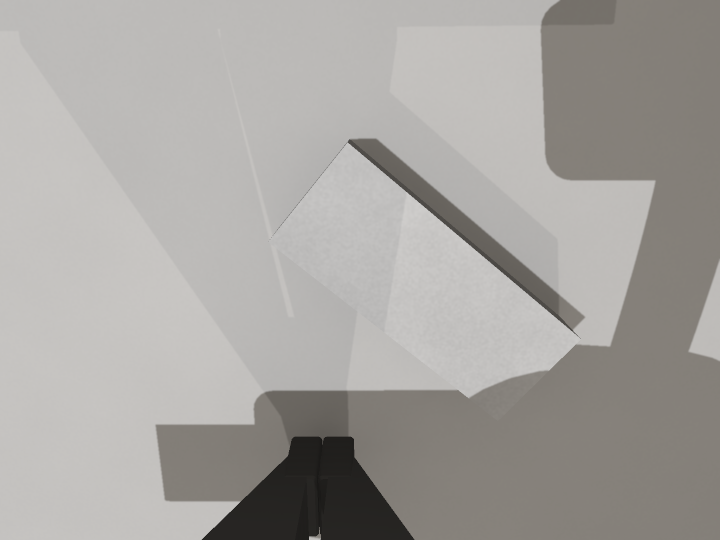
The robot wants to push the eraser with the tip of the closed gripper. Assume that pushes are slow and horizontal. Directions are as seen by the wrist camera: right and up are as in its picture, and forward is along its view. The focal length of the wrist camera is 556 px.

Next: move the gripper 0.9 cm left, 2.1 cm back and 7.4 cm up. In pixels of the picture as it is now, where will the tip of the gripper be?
[268, 111]

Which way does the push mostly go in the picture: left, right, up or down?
up

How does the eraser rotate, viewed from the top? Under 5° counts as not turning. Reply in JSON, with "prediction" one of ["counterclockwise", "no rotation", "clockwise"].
{"prediction": "clockwise"}
